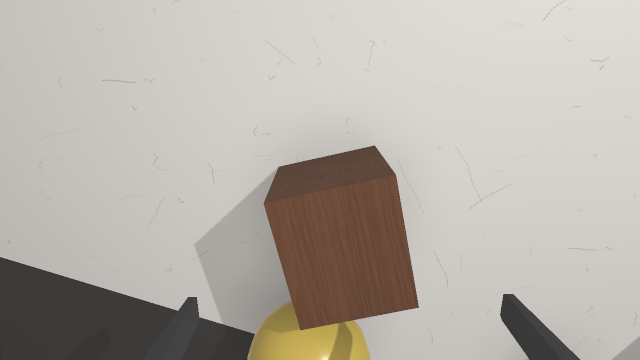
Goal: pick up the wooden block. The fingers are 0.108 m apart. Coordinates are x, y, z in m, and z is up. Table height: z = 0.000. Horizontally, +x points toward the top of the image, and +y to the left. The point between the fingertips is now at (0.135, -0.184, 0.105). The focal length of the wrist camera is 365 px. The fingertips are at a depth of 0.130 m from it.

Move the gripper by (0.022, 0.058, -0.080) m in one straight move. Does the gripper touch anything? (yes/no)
yes

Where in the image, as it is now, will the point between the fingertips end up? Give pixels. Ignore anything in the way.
(233, 181)

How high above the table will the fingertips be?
0.025 m

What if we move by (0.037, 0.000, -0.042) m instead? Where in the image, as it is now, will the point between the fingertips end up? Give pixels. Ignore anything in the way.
(344, 172)

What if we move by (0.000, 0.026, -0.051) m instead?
(288, 241)

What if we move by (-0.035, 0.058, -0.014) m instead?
(208, 355)

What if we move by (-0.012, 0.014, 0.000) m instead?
(309, 334)

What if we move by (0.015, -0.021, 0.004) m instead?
(415, 274)

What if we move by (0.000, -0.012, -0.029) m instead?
(372, 264)

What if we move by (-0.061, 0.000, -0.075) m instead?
(337, 315)
